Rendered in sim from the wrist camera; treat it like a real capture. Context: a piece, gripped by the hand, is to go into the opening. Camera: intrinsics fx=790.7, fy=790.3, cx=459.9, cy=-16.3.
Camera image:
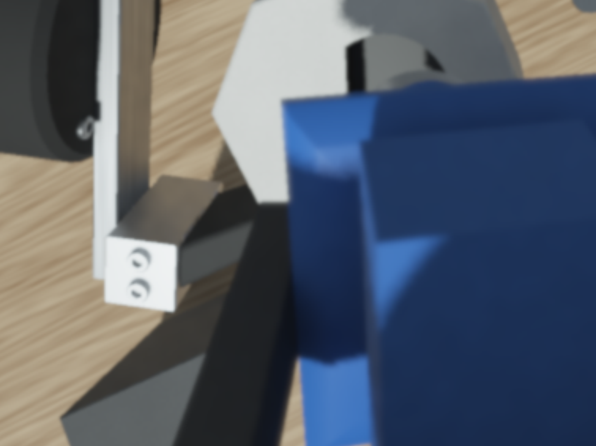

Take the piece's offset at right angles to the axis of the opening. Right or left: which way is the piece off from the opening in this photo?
It's off to the right.
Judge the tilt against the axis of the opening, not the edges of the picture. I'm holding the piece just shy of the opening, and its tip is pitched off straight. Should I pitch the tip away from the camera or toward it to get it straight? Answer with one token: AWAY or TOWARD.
AWAY
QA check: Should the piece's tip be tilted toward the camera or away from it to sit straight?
The tip should be tilted 3° away from the camera.
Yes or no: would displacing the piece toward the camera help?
No
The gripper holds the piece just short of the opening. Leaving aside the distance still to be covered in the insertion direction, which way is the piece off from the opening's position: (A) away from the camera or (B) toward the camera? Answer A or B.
B
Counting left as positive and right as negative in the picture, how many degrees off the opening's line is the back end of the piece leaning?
-12°
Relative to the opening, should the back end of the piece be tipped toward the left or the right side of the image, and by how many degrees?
Toward the left side, 12 degrees
